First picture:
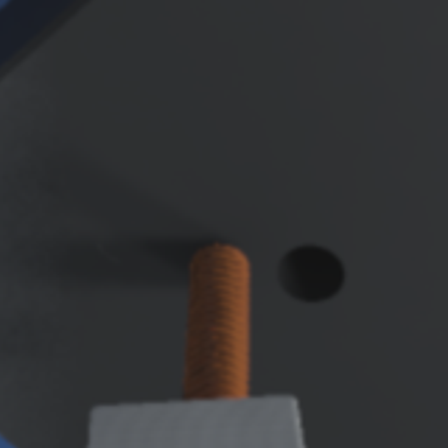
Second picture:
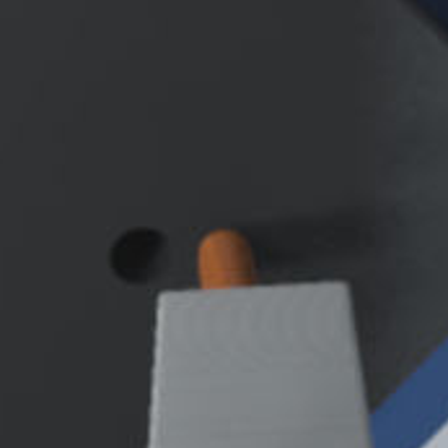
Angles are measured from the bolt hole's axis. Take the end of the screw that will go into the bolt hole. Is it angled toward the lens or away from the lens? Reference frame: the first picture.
Toward the lens
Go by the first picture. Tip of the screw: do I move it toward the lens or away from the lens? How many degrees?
Away from the lens, 4°
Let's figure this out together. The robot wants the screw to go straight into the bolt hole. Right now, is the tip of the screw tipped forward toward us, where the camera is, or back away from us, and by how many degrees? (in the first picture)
Forward toward us, 4 degrees.
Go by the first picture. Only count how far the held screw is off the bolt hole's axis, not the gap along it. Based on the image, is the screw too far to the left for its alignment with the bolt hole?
Yes
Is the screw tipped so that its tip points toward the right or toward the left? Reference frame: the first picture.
Its tip points toward the left.
